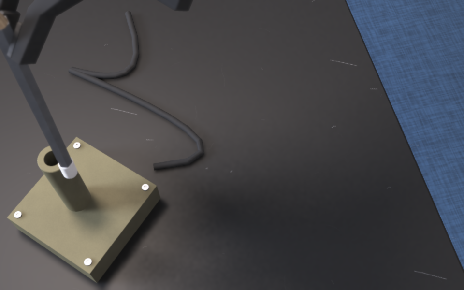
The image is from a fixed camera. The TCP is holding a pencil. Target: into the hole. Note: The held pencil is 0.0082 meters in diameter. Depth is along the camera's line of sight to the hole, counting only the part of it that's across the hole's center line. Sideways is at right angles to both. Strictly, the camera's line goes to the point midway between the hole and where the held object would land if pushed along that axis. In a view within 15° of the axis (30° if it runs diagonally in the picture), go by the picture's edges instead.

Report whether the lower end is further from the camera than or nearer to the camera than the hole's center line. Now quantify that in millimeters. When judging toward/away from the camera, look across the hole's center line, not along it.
Nearer, 18 mm
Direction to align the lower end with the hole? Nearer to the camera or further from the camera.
Further
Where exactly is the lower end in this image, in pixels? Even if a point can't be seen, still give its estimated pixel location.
[70, 173]
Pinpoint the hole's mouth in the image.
[52, 158]
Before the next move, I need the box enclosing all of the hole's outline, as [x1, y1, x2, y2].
[43, 150, 61, 166]
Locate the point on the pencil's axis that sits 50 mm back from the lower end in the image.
[49, 129]
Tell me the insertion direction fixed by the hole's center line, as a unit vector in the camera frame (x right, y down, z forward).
[0.02, 0.47, 0.88]
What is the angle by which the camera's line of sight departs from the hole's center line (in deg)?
31.3°
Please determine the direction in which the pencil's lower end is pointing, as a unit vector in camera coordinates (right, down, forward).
[-0.02, 0.48, 0.88]
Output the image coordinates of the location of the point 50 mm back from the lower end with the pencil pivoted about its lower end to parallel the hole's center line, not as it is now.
[45, 130]
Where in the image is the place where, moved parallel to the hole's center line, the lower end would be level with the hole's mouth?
[73, 177]
